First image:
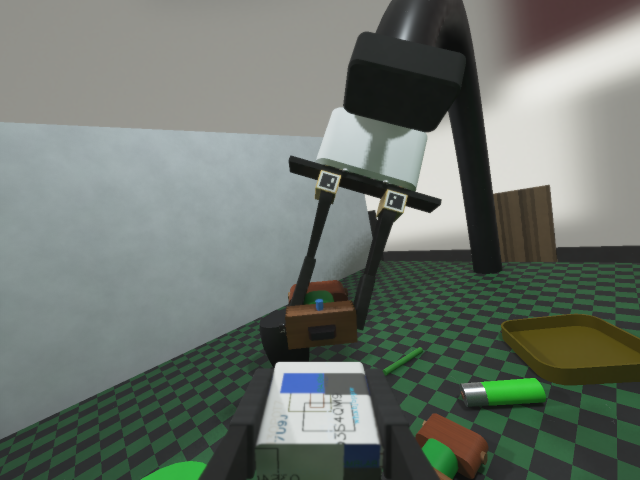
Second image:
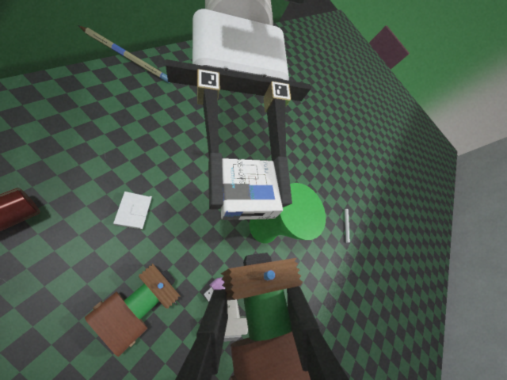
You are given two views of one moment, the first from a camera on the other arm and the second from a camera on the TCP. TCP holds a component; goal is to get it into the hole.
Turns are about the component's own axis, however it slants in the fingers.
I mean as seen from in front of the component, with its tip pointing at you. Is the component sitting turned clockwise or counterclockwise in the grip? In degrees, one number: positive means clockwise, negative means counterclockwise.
-20

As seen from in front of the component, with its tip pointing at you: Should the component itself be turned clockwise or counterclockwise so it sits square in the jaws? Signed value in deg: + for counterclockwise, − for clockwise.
-20

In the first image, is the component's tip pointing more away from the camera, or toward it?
toward

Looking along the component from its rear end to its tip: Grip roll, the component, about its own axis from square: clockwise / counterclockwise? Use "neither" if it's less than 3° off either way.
clockwise
